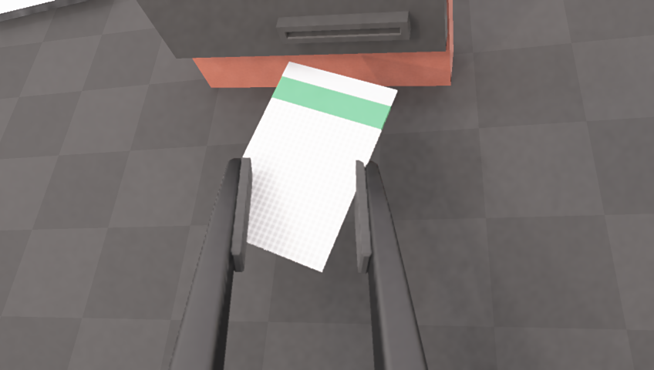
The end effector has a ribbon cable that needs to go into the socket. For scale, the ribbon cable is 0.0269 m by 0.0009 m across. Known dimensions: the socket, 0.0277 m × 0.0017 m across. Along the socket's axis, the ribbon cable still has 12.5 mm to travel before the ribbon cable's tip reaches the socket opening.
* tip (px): (341, 76)
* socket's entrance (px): (341, 33)
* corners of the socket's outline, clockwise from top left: (285, 32), (399, 28), (400, 33), (287, 38)
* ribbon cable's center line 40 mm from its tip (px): (269, 236)
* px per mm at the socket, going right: 4.2
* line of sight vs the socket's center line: 47.6°
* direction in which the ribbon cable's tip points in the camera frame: [0.39, -0.89, 0.25]
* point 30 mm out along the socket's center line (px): (320, 139)
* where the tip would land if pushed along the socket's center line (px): (349, 35)
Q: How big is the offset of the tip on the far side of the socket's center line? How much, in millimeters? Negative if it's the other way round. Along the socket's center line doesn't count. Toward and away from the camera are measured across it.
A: 0.0
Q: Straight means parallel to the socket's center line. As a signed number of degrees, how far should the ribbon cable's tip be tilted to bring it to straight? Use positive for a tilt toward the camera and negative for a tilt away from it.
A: -11.0°
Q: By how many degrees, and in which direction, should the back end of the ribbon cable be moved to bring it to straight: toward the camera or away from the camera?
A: 11.0°, toward the camera
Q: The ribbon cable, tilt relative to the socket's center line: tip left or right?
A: right
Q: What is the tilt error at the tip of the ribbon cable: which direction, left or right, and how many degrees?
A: Right, 12.3°
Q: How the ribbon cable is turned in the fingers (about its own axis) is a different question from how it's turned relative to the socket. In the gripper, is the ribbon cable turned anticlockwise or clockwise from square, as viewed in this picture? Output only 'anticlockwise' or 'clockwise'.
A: anticlockwise
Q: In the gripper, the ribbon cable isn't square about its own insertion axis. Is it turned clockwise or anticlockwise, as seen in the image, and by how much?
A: anticlockwise, 14.4°
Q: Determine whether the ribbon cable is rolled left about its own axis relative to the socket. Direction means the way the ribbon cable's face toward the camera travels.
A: no
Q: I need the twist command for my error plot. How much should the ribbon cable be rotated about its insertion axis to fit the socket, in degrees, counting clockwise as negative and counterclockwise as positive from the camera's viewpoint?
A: 4.3°
